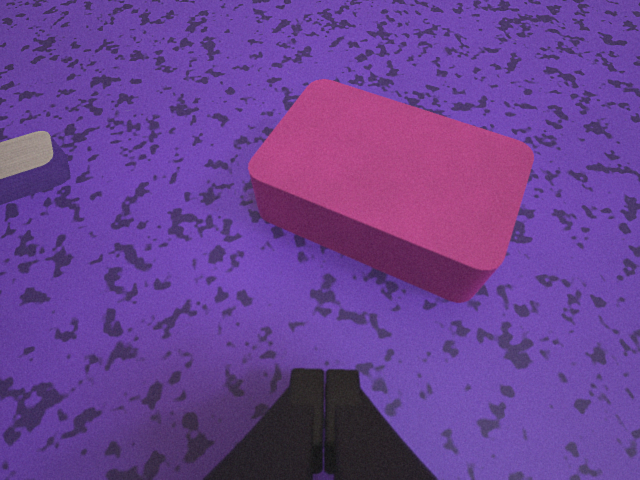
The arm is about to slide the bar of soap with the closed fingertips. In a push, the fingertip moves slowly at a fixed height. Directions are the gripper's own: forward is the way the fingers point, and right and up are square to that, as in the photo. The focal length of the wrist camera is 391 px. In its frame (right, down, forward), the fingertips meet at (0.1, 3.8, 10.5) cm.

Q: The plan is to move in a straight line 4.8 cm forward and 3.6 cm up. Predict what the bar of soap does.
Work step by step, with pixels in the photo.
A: The push goes from (324, 382) to (327, 200).
In the photo, it goes mostly up.
The center of mass is at (386, 182). Projected to the push's height, it's at (385, 186).
The push's line passes left of the center of mass.
Pushing up, left of the center of mass, turns it clockwise.
Answer: It slides, and turns clockwise by about 15° (seen from above).
